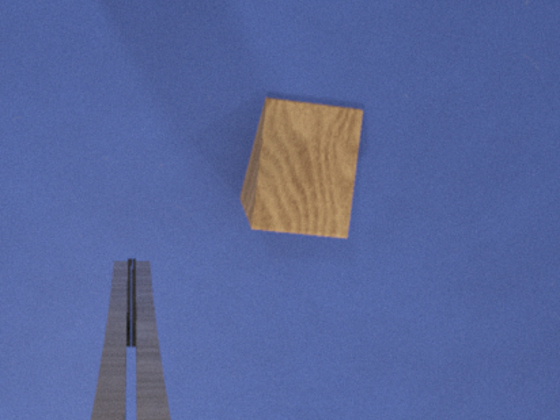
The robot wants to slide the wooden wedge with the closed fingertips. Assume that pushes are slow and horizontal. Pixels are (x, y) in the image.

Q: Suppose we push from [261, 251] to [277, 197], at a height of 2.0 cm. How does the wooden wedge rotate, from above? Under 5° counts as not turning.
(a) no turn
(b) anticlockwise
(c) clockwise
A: c
